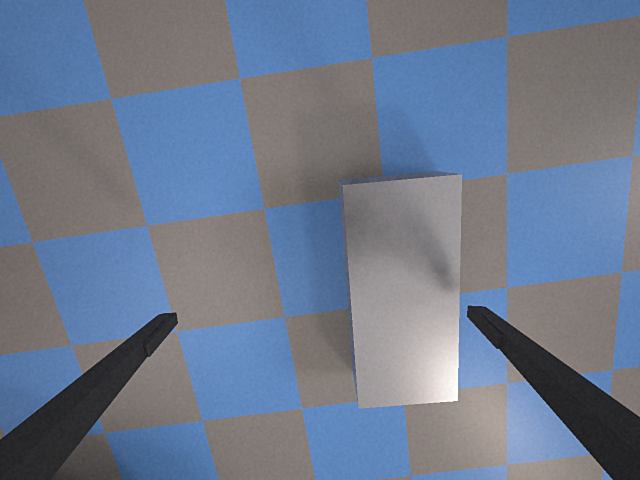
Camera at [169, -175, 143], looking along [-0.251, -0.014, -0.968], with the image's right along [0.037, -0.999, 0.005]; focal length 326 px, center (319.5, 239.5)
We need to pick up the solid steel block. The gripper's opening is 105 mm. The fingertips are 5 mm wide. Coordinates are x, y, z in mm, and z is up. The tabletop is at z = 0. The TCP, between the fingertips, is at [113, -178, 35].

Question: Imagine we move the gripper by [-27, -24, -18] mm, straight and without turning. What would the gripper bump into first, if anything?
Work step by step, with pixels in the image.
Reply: Path of the gripper's tip: [322, 314] to [373, 353]
Height above the table: 35 mm to 18 mm
Nothing is in the way.
Answer: Nothing
